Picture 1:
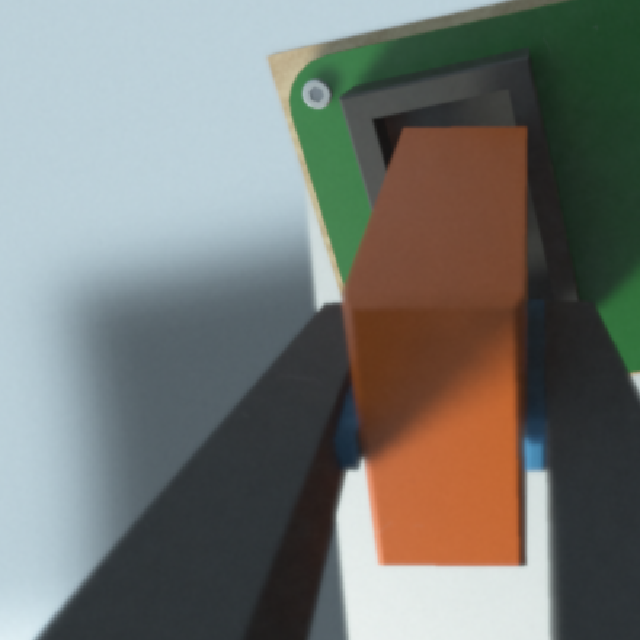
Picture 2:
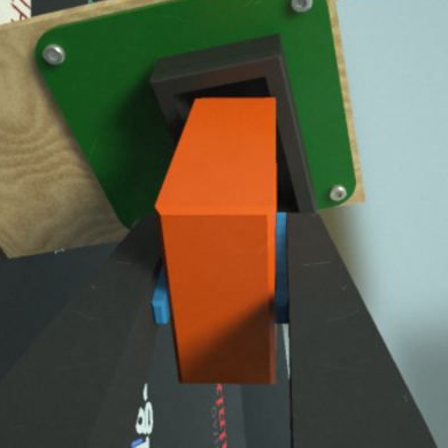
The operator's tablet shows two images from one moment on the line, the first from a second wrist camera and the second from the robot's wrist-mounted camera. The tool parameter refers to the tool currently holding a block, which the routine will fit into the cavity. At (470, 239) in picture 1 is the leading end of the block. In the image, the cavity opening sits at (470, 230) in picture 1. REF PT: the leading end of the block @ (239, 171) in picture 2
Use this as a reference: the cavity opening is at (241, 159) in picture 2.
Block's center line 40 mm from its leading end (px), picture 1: (446, 417)
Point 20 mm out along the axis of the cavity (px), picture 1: (459, 278)
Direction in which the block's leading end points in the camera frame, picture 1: [0.02, -0.48, 0.88]
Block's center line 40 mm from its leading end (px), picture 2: (223, 286)
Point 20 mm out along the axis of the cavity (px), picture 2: (236, 216)
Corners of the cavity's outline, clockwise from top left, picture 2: (172, 94), (265, 76), (300, 214), (222, 226)
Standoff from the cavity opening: 4.6 mm
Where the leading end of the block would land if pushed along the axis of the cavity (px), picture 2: (240, 159)
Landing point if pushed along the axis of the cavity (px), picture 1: (472, 229)
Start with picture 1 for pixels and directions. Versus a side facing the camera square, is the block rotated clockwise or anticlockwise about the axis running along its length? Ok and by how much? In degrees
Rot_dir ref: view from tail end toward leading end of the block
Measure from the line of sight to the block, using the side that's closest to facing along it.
Anticlockwise, 9°
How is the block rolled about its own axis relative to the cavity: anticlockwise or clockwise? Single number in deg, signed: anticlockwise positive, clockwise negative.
-12
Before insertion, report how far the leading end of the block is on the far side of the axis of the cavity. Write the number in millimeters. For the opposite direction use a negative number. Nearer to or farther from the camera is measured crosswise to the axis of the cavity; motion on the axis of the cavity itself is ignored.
-0.2
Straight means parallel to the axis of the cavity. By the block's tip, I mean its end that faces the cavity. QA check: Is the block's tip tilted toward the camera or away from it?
The tip is tilted 9° toward the camera.
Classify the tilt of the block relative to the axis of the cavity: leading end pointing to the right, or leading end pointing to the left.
Left
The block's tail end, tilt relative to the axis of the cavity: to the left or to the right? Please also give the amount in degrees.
Right, 2°
